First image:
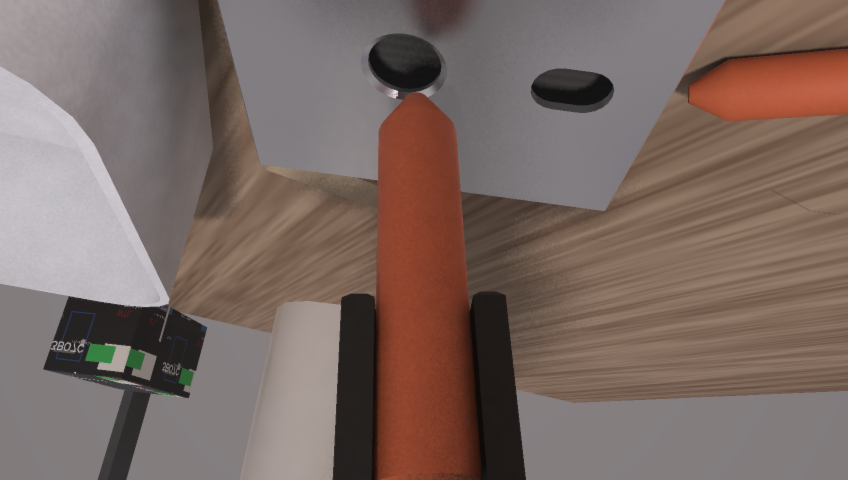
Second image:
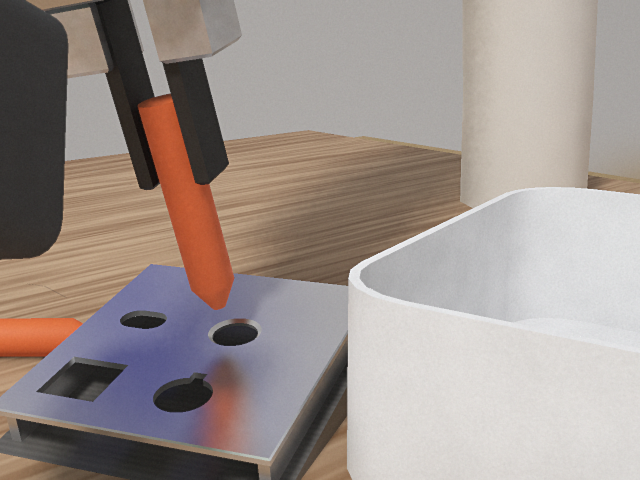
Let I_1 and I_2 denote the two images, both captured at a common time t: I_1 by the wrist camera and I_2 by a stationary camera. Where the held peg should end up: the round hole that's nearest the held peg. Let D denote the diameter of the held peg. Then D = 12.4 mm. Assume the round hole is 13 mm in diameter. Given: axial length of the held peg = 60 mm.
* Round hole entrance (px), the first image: [403, 68]
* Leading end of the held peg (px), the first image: [416, 101]
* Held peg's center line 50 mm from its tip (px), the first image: [425, 398]
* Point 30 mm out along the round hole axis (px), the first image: [377, 208]
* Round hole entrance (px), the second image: [234, 331]
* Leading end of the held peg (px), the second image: [219, 306]
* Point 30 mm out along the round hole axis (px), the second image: [223, 236]
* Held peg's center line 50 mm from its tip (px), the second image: [171, 136]
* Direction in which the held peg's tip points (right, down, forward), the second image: [0.20, 0.90, 0.38]
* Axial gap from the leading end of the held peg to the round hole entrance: 8.7 mm
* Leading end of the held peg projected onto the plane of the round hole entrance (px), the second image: [222, 333]
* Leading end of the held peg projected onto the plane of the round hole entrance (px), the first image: [422, 64]

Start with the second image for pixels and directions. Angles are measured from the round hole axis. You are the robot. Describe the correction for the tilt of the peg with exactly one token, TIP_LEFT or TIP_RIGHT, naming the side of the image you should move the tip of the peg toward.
TIP_LEFT

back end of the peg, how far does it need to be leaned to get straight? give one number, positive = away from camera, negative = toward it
-3°

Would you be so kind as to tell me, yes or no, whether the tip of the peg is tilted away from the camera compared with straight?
No

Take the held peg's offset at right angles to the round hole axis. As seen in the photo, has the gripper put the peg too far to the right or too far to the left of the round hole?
It has put it too far to the left.

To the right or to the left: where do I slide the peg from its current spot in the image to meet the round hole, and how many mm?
To the right, 3.5 mm
